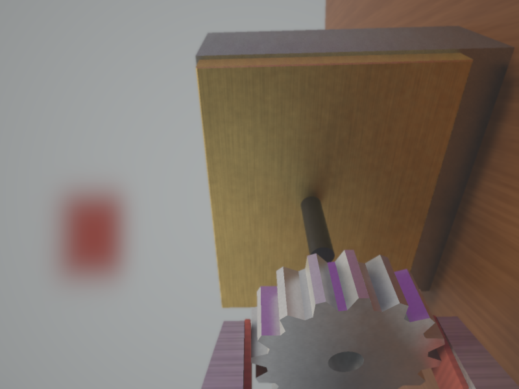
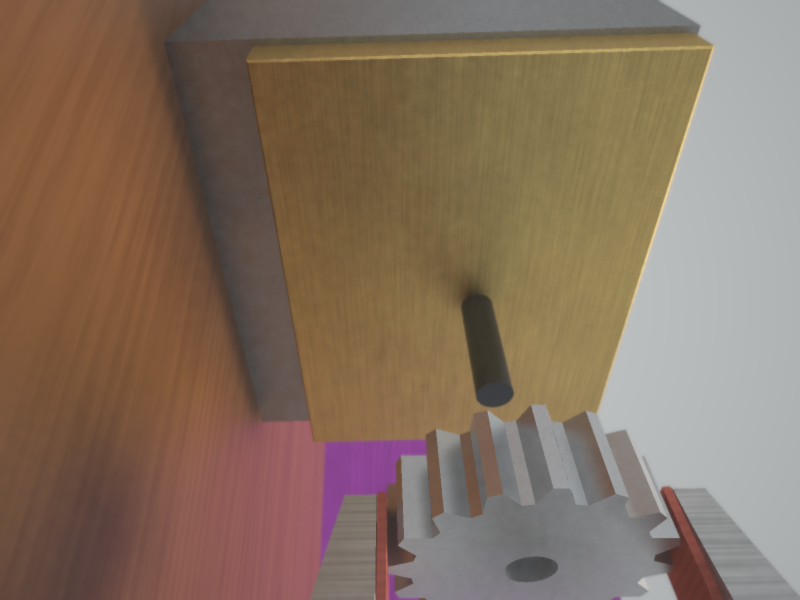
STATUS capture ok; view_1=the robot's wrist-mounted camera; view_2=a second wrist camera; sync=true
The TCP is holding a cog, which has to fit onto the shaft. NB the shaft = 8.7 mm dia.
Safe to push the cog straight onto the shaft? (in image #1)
Yes. It's lined up and straight, so push it straight on.
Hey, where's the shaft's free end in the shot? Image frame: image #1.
[322, 256]
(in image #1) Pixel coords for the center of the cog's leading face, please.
[334, 312]
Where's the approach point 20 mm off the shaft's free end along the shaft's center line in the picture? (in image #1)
[332, 301]
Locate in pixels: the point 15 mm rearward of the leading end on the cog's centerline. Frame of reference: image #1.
[345, 358]
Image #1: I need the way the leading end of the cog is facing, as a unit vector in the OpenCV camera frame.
[0.00, -0.56, 0.83]
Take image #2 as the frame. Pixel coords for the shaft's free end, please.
[494, 395]
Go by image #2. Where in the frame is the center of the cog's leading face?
[514, 488]
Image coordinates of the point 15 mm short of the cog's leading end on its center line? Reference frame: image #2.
[529, 564]
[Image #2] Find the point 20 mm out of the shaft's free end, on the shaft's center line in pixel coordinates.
[510, 469]
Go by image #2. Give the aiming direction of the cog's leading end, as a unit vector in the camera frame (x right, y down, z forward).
[-0.01, -0.63, 0.77]
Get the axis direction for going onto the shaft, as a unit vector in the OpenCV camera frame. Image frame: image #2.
[-0.01, -0.63, 0.77]
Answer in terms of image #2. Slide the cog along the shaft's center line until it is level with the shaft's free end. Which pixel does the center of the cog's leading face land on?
[494, 395]
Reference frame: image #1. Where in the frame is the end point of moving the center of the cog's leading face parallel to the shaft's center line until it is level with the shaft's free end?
[322, 256]
